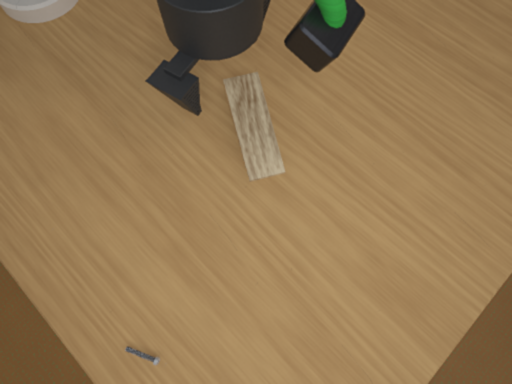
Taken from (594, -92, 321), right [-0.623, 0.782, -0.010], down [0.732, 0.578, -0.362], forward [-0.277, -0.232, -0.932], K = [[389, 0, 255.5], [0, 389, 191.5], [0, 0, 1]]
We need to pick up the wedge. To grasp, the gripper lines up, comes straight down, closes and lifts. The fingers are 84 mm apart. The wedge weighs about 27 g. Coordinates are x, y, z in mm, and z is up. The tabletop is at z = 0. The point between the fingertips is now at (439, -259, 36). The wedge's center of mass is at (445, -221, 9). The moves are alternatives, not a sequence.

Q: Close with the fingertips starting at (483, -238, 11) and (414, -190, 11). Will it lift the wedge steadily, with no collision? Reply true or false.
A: true

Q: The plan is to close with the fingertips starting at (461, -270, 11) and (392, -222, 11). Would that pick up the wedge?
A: Yes.

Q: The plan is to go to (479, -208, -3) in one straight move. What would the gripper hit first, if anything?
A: The wedge

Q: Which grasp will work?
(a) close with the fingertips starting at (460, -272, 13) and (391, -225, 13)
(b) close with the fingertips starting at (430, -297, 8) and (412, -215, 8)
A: (a)

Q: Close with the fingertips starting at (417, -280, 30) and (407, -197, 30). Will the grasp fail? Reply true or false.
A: true

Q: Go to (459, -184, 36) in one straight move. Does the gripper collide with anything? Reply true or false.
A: false
